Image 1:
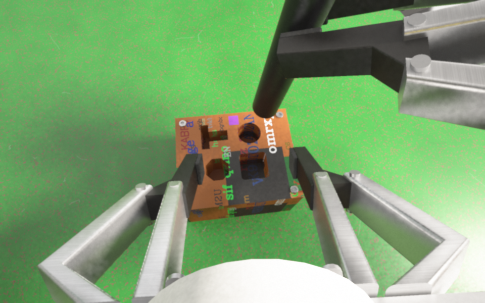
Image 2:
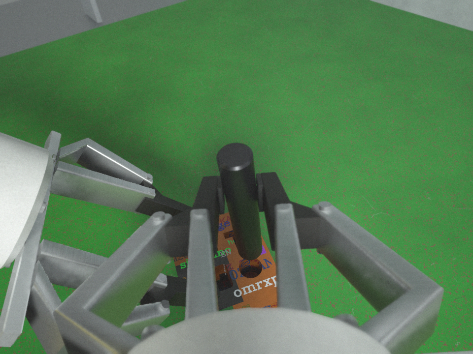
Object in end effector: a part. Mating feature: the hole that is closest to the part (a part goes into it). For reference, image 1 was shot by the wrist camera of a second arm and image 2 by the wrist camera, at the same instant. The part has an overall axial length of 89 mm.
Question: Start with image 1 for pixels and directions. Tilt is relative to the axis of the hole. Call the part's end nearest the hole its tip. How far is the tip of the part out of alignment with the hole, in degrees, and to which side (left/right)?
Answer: 5.7 degrees, left

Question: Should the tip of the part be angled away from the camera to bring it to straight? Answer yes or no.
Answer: no

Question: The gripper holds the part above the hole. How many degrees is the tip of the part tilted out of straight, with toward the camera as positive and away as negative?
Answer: -3.5°

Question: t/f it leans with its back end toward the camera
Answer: true

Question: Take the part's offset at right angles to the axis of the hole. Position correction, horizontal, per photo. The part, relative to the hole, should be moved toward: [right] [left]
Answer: Left

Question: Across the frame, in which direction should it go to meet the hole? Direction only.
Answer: left
